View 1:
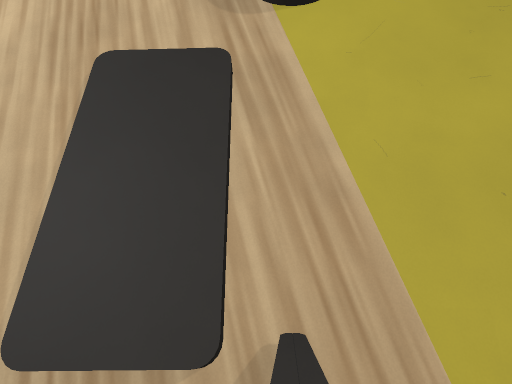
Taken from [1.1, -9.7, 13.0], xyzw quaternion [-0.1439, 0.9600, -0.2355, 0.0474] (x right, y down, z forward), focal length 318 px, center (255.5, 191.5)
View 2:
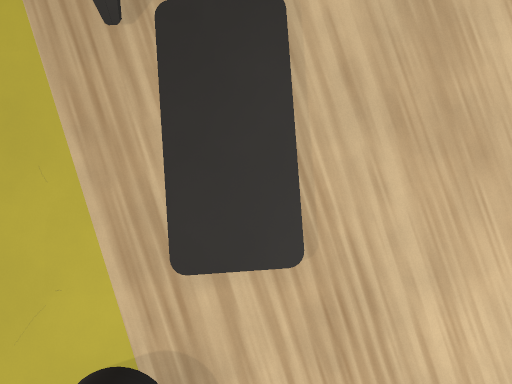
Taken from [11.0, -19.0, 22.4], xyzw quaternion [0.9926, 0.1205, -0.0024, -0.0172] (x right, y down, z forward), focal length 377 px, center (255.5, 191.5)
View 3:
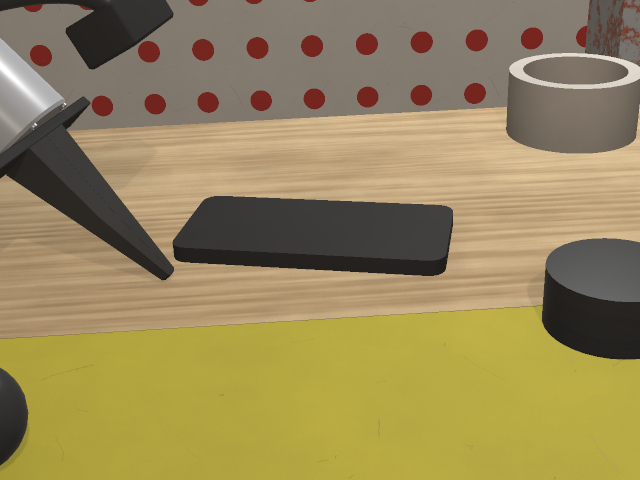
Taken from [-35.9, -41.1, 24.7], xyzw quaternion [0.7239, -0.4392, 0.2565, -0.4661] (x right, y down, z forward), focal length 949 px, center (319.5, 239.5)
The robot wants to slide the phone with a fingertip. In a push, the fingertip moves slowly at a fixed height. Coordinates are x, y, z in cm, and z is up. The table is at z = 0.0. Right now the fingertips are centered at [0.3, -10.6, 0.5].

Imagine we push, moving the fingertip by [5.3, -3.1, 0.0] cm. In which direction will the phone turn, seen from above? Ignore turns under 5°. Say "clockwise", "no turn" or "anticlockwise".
clockwise
